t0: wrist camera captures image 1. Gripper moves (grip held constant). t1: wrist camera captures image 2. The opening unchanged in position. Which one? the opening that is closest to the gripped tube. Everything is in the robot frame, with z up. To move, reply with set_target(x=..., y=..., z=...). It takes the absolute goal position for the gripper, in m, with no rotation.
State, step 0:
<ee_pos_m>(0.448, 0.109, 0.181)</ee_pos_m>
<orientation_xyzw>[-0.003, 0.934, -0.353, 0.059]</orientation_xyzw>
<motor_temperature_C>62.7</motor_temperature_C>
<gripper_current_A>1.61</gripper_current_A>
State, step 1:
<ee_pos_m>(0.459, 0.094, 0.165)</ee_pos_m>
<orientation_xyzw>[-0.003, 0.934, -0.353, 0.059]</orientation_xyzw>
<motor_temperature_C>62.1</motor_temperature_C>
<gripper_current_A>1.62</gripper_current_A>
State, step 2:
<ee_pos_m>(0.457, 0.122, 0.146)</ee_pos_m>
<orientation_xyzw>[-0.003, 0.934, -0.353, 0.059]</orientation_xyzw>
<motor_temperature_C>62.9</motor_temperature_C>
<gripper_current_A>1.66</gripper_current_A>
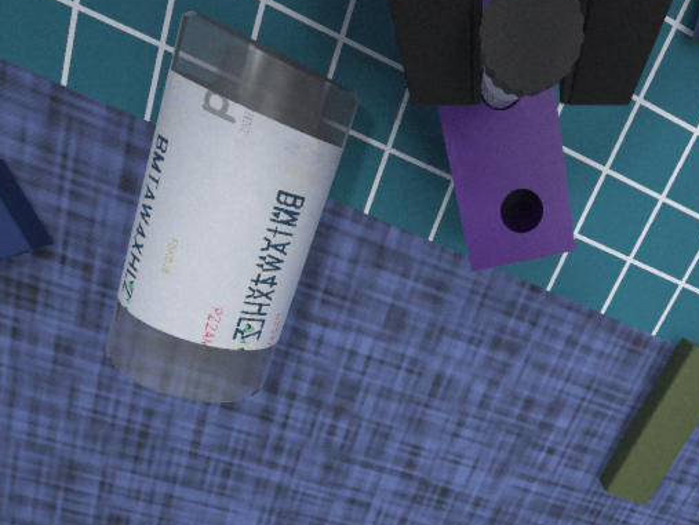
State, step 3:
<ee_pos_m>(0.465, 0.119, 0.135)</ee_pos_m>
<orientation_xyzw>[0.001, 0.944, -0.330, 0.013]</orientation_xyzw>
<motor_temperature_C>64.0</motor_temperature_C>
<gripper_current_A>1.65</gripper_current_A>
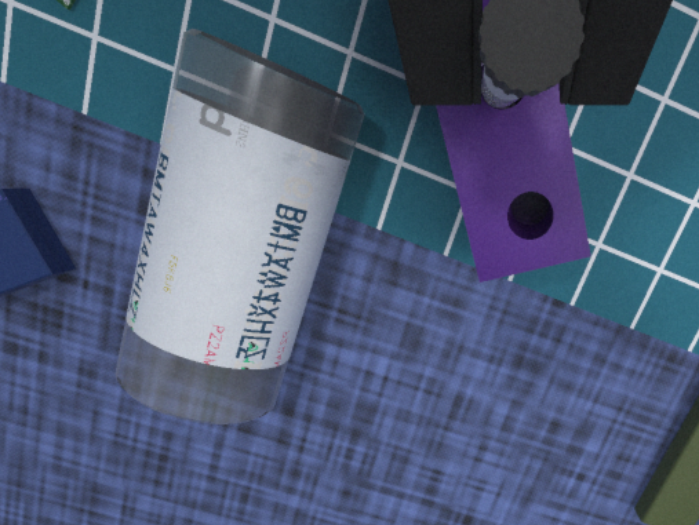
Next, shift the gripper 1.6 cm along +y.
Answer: set_target(x=0.465, y=0.135, z=0.135)

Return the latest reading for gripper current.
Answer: 1.65 A
